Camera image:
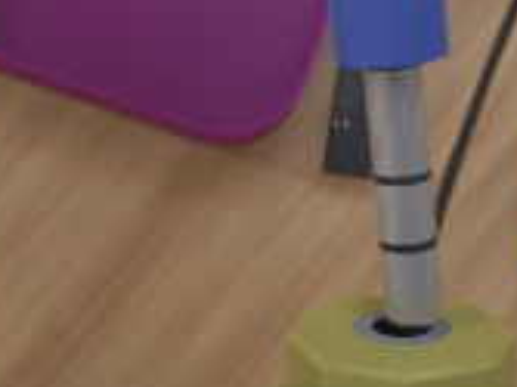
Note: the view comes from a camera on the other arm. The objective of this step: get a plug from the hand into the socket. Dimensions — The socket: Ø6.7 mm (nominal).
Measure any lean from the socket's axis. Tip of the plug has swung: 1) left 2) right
2
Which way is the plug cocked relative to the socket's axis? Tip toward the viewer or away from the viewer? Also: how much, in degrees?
3 degrees away
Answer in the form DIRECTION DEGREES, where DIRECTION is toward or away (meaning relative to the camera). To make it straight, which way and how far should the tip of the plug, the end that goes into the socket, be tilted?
toward 3
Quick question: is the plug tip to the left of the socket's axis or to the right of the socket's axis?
right
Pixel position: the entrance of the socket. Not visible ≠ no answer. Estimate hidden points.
(401, 327)
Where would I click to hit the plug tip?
(415, 321)
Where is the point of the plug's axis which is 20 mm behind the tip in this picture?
(399, 146)
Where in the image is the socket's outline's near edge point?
(401, 338)
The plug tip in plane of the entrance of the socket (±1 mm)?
yes
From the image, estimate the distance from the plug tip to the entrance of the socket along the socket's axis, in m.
0.001
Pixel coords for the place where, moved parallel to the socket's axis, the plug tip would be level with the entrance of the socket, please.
(415, 326)
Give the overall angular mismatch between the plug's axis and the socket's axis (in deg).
6
